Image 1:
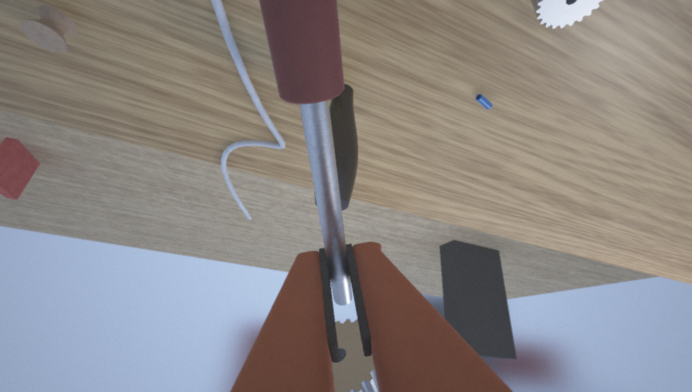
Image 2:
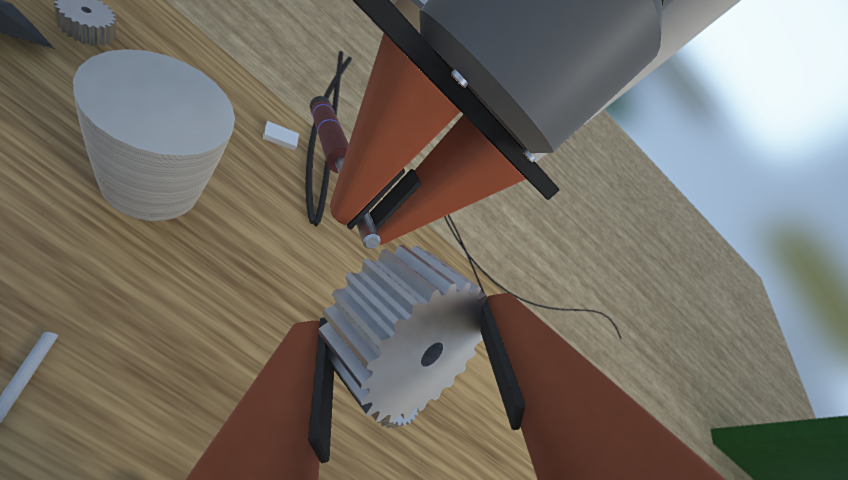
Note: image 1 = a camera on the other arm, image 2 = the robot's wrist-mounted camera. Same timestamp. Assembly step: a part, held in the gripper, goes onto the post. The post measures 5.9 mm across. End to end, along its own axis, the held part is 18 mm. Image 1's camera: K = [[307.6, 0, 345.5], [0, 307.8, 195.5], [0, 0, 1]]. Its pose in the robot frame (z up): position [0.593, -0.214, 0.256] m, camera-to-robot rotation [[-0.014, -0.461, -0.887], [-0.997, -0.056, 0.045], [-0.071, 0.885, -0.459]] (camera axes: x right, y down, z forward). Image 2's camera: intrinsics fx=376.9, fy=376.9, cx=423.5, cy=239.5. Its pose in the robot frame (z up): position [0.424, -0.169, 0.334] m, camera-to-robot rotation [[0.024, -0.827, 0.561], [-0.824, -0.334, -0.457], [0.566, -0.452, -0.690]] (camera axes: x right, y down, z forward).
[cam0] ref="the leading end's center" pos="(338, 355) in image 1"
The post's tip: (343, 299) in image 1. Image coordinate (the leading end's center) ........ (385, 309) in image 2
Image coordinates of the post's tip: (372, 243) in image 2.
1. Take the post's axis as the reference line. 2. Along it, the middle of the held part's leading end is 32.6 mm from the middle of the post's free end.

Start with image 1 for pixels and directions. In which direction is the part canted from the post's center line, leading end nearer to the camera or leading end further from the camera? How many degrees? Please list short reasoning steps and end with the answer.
Leading end at (338, 355)
10 mm back along its center line: (347, 373)
If it were straight, that would be at (340, 368)
The difference has a component of 7.5 px nearer to the camera
At about 2.64 px/mm, that's 7.5 / 2.64 = 2.8 mm
Its tail end leans asin(2.8 / 10) = 16° that way, so its leading end points further from the camera
So: 16° further

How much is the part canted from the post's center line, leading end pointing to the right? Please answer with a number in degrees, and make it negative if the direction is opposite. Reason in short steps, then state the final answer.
Leading end at (338, 355)
10 mm back along its center line: (347, 373)
If it were straight, that would be at (340, 368)
The difference has a component of 5.2 px to the right
At about 2.58 px/mm, that's 5.2 / 2.58 = 2.0 mm
Its tail end leans asin(2.0 / 10) = 12° that way, so its leading end points to the left
So: -12
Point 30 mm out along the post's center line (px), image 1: (350, 349)
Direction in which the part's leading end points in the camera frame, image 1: [-0.33, -0.89, -0.33]
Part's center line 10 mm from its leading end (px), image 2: (410, 333)
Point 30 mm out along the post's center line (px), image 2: (397, 308)
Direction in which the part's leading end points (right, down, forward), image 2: [-0.63, -0.43, 0.65]
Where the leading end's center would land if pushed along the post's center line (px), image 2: (360, 236)
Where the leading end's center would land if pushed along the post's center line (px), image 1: (327, 301)
